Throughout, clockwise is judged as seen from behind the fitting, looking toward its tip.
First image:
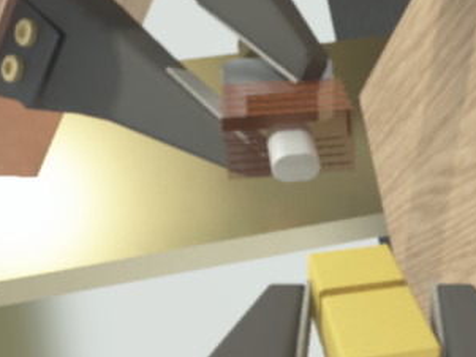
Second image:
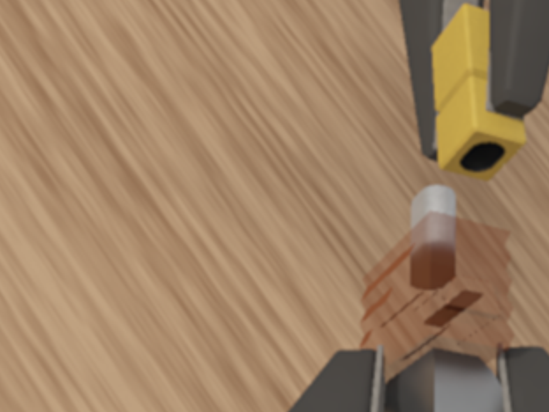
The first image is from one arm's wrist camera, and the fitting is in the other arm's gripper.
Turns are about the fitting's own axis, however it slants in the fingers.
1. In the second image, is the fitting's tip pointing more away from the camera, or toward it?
away
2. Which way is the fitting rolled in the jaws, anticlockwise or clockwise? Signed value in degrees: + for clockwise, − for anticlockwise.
28
